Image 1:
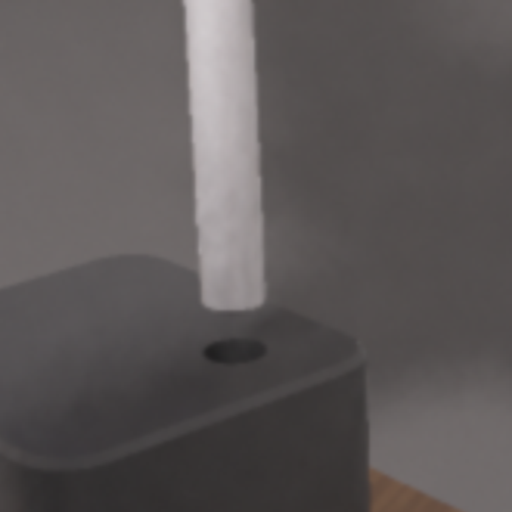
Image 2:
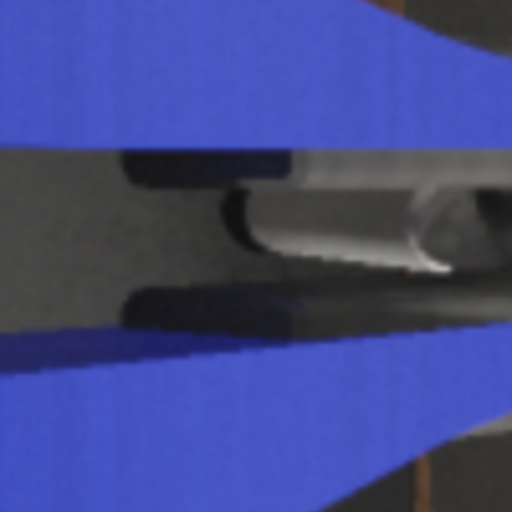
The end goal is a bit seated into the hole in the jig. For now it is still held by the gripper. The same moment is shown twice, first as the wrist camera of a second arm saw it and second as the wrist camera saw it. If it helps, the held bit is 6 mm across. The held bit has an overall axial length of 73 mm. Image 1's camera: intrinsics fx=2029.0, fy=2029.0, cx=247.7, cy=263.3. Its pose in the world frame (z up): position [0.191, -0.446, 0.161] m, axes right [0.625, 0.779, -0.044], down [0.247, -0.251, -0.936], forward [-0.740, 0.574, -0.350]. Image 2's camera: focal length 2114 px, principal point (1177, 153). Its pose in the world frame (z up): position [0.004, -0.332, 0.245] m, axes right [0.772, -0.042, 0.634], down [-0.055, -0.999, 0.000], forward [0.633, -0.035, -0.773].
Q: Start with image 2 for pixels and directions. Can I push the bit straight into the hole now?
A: Yes. It's lined up and straight, so slide it straight in.
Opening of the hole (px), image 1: (234, 351)
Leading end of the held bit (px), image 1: (233, 304)
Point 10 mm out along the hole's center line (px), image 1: (229, 252)
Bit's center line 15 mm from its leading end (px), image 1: (226, 152)
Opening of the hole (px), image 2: (266, 210)
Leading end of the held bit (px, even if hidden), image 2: (287, 210)
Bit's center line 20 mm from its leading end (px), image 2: (385, 217)
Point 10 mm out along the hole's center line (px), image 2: (310, 213)
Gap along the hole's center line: 4.7 mm
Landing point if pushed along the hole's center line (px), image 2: (267, 209)
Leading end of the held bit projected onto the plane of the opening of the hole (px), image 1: (236, 350)
